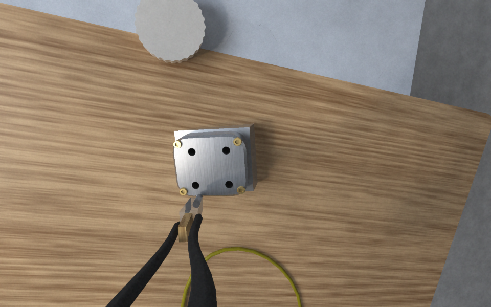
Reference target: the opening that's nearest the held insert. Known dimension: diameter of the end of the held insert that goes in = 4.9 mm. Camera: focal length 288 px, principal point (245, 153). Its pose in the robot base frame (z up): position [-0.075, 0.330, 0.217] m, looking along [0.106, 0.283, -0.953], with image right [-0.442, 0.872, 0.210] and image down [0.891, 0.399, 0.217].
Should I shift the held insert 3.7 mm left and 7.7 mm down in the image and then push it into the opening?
No. That move goes the wrong way. Tilt the held insert's rear end 6.2° left and 2.9° down in the image, pivoting on its tip. Move the held insert 3.7 mm left and 7.7 mm up in the image. Then push it straight in.

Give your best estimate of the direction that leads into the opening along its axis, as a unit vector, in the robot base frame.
[-0.16, 0.27, -0.95]

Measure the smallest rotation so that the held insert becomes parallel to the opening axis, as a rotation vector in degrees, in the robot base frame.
[4, 5, 1]

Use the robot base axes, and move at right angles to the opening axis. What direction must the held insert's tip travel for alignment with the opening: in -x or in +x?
-x
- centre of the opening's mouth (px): (195, 185)
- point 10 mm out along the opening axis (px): (191, 190)
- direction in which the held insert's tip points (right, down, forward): [0.00, -0.19, 0.98]
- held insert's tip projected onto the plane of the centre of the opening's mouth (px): (200, 195)
